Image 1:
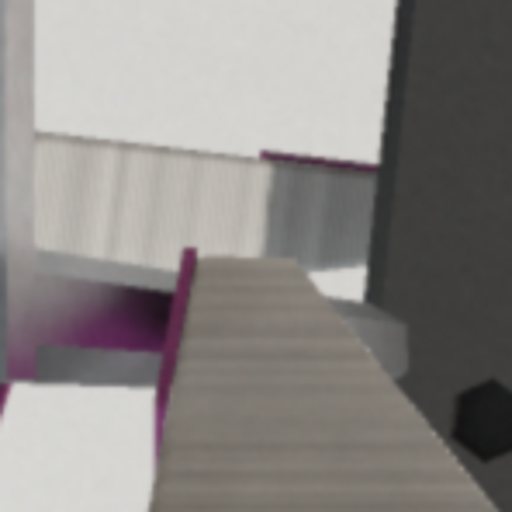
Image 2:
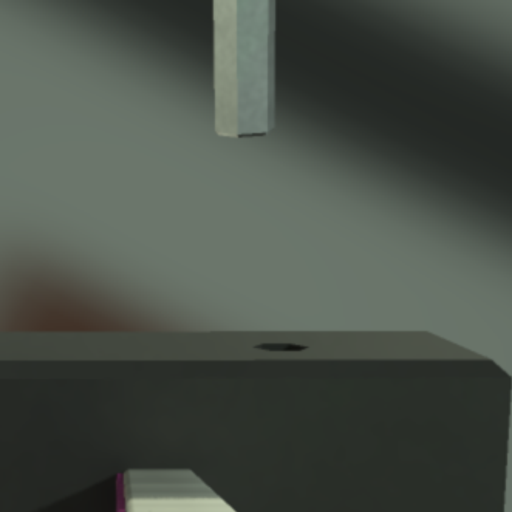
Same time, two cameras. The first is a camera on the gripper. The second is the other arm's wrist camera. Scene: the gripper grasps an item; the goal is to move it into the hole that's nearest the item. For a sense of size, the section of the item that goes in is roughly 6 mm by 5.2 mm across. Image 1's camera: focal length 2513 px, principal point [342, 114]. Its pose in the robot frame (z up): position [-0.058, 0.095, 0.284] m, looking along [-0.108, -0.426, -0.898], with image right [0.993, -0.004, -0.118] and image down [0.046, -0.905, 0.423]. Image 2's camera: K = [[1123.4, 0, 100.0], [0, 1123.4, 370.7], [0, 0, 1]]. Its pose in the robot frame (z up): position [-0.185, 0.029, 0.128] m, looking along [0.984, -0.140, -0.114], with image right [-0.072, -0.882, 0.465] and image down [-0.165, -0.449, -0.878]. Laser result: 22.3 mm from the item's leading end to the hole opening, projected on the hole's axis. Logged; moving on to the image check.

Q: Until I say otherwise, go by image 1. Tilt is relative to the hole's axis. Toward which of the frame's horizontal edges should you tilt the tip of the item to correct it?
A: Toward the top edge
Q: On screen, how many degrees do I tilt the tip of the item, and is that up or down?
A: 4°, up
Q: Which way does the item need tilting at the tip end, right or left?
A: Left
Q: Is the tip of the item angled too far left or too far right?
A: Too far right
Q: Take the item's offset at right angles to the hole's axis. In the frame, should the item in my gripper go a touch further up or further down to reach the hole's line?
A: down
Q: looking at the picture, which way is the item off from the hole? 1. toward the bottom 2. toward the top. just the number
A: 2
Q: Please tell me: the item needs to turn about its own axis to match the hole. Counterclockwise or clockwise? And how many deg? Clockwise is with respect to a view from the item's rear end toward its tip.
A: 8° clockwise
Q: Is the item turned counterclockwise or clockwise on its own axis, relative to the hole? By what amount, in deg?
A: 8° counterclockwise
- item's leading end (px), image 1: [370, 349]
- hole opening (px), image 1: [488, 420]
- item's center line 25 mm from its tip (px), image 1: [247, 337]
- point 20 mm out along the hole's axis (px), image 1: [474, 442]
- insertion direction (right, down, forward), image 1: [0.11, 0.05, 0.99]
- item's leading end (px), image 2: [244, 133]
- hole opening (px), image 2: [280, 347]
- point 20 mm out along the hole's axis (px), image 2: [285, 158]
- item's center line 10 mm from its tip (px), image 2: [244, 27]
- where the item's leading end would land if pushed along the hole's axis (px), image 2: [240, 357]
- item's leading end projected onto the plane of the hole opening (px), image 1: [398, 336]
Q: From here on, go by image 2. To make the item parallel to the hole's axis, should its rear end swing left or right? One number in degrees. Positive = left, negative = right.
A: -1
